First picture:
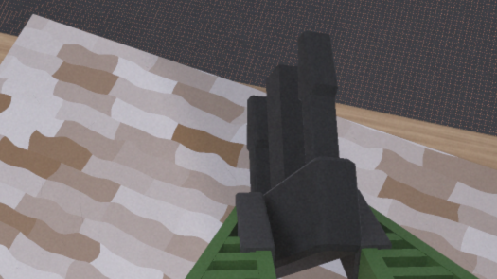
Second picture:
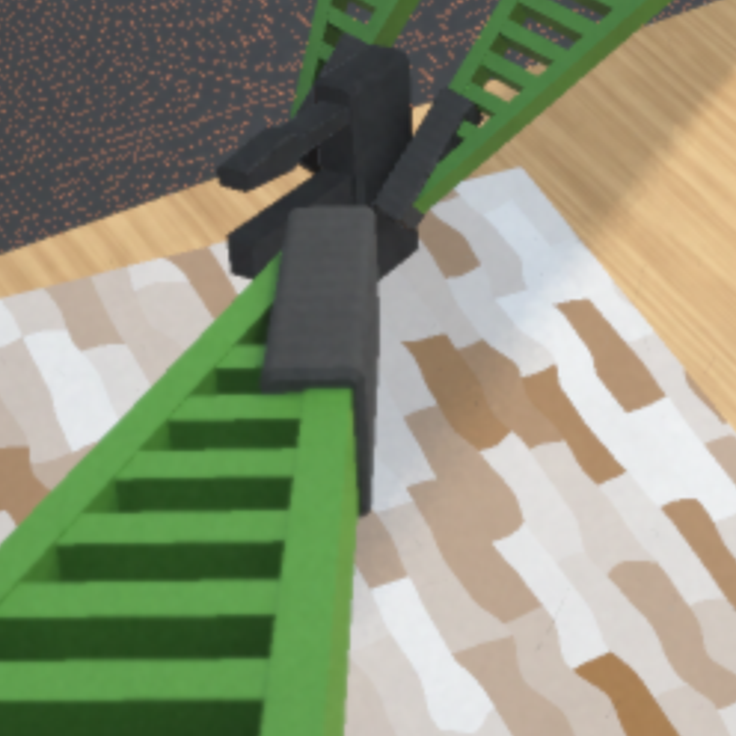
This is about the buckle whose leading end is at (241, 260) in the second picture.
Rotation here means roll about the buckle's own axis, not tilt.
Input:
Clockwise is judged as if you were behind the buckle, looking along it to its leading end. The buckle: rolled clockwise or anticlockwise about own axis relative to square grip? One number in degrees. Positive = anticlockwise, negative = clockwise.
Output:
-18
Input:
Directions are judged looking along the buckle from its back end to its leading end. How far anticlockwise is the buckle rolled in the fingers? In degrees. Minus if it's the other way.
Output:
-18
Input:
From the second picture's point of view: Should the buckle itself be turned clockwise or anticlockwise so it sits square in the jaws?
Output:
clockwise
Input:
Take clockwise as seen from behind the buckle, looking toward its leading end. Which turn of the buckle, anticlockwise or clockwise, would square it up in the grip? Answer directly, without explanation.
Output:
anticlockwise
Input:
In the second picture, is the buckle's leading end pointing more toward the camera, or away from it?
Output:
toward
